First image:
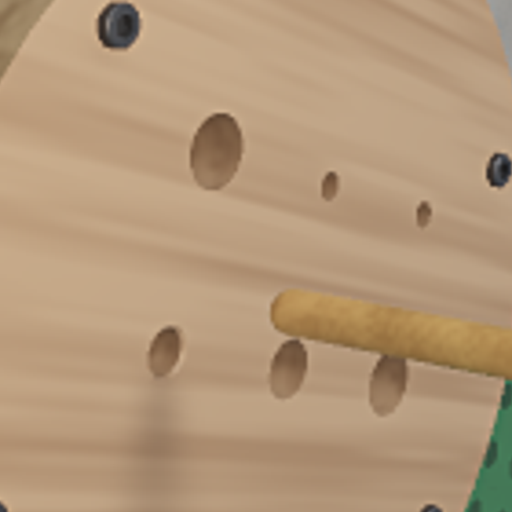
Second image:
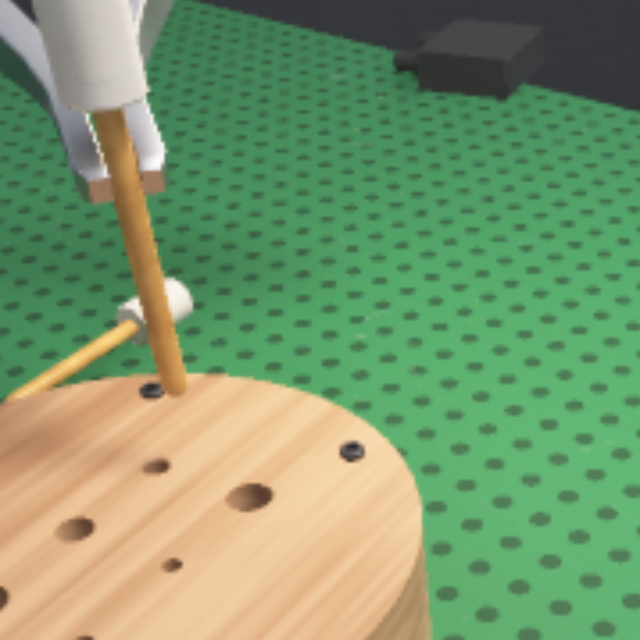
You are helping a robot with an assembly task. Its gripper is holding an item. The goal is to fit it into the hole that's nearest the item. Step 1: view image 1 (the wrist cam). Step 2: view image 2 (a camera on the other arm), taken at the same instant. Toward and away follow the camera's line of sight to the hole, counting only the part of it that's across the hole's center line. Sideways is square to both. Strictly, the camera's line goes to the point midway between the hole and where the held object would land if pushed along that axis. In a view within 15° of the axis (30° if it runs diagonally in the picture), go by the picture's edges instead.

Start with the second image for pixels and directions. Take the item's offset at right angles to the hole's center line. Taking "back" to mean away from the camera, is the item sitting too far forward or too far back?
too far forward

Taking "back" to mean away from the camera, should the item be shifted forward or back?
back

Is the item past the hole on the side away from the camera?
No

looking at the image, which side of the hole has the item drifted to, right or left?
right

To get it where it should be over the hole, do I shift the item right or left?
left

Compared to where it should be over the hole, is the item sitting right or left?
right
